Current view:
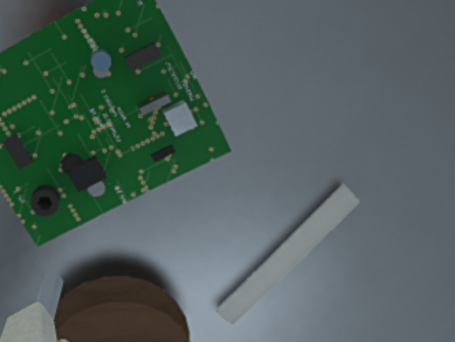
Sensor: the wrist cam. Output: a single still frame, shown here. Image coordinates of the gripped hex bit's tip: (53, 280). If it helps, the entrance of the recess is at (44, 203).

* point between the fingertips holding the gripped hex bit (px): (44, 336)
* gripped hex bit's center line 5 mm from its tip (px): (48, 295)
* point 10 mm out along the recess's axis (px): (43, 214)
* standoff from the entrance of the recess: 84.9 mm
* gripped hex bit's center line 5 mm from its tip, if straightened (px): (52, 292)
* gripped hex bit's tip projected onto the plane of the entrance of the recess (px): (61, 158)

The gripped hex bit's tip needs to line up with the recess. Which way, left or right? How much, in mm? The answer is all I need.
3.9 mm left

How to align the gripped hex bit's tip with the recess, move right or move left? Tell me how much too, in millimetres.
3.9 mm left

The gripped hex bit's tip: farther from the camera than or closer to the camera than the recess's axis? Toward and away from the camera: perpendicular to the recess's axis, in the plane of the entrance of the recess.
closer

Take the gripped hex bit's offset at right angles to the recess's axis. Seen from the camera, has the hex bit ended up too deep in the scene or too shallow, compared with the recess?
Too shallow

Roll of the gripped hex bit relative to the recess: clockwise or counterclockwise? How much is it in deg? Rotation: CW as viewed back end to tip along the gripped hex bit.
Unclear from this view: probably between 10° clockwise and 18° counterclockwise. A closer look or another angle would help.

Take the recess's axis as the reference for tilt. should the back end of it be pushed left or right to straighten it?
right

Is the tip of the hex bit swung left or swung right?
It's swung right.
